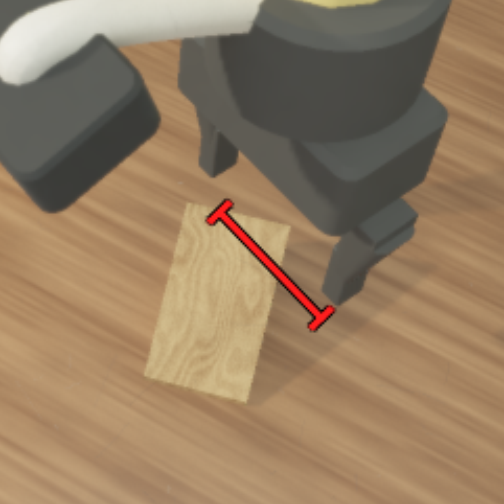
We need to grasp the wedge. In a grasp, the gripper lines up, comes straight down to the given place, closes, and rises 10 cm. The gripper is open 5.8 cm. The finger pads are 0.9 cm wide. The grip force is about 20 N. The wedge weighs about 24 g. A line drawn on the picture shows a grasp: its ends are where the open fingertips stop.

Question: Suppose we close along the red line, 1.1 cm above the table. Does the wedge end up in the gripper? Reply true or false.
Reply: false
